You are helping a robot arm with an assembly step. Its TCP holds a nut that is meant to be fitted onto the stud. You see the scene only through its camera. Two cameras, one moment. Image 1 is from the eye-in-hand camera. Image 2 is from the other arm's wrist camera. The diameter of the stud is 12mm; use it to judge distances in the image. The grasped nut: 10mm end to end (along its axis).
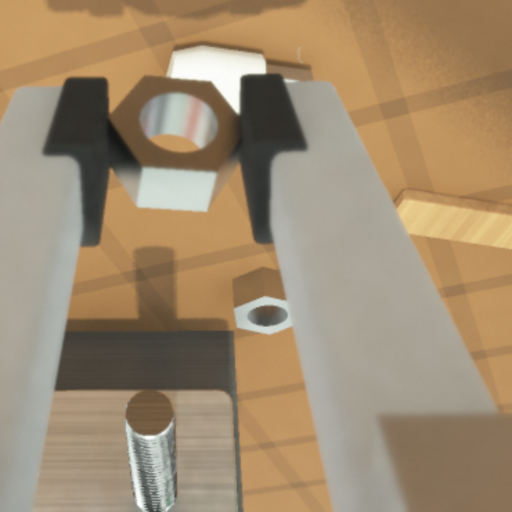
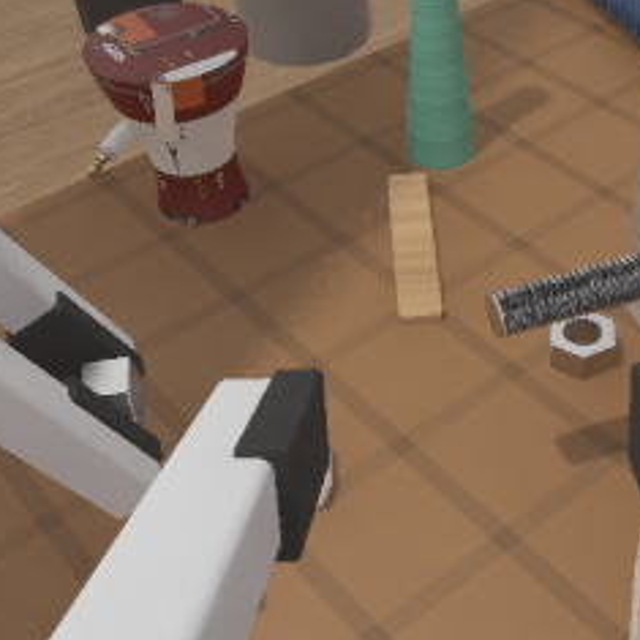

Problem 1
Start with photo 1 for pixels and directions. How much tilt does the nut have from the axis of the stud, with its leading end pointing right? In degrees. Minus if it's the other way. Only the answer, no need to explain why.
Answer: -8
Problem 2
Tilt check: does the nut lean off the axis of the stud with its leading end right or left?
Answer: Left
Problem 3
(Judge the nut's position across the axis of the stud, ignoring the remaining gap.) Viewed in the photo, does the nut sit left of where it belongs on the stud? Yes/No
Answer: No
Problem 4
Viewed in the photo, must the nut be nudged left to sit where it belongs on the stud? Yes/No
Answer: Yes
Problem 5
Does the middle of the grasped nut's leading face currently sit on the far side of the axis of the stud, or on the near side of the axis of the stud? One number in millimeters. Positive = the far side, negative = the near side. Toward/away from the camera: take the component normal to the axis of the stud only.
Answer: 3
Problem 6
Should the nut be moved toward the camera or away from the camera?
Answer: toward the camera
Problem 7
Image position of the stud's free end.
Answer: (149, 413)
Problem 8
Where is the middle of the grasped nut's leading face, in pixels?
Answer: (170, 162)
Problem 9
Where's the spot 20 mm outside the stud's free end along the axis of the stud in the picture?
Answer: (146, 371)
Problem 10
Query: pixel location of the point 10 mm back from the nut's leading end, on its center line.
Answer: (178, 122)
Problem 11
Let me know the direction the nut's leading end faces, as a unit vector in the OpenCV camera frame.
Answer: [-0.12, 0.68, 0.72]
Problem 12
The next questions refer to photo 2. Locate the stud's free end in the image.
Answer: (493, 316)
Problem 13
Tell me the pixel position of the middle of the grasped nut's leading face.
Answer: (138, 403)
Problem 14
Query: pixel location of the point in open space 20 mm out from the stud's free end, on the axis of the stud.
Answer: (414, 337)
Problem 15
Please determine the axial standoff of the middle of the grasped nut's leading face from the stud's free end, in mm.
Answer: 85
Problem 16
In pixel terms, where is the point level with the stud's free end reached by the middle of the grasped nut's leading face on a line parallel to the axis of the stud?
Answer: (484, 311)
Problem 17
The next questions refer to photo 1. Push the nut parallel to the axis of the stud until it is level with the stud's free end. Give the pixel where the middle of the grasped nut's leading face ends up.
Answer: (176, 397)
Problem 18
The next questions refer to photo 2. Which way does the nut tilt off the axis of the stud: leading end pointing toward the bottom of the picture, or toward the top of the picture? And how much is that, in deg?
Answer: 6° down
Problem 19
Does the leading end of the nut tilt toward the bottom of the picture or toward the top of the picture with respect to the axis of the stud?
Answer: Down
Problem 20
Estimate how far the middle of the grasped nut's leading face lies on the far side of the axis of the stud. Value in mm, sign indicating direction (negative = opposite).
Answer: 7
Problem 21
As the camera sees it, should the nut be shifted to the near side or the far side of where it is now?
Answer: the near side
